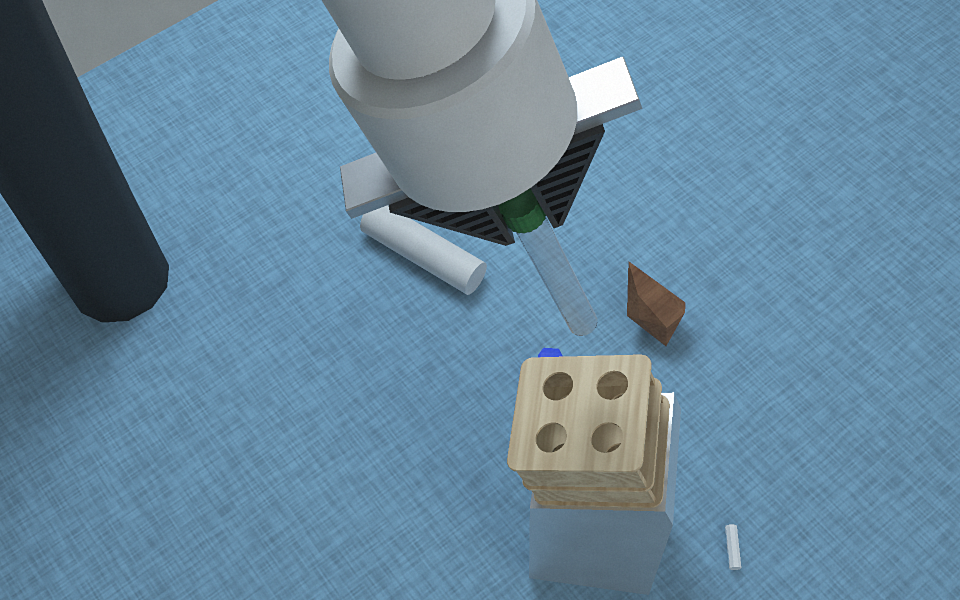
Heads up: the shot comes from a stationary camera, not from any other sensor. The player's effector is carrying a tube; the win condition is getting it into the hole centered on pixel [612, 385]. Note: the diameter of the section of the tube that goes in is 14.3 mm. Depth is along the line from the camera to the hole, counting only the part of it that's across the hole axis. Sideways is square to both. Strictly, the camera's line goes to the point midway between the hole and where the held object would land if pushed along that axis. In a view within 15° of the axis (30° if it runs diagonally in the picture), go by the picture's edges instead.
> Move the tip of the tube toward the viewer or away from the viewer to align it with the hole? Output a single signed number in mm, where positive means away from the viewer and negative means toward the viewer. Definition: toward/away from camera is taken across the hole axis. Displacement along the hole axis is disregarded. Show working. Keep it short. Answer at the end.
Tip at [583, 323], hole at [612, 385]
Gap along the axis ≈ 37.9 mm
Pushed straight in, it lands at [603, 360]
Its miss has a component of 25.7 px away from the viewer
Scale that way ≈ 1.72 px/mm
Offset = 25.7 / 1.72 = 14.9 mm
=> -14.9
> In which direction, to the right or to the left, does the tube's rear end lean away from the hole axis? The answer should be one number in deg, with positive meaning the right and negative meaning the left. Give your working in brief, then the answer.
Tip at [583, 323]
50 mm back along its center line: [554, 268]
If it were straight, that would be at [554, 268]
The difference has a component of 0.0 px to the left
At about 2.26 px/mm, that's 0.0 / 2.26 = 0.0 mm
Its rear end leans asin(0.0 / 50) = 0° that way
=> 0
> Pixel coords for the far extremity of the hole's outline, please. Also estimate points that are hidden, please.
[605, 372]
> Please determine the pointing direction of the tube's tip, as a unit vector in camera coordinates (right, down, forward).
[0.33, 0.51, 0.79]
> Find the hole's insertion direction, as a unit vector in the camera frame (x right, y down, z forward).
[0.33, 0.51, 0.79]
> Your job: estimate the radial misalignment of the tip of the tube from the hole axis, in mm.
15.0
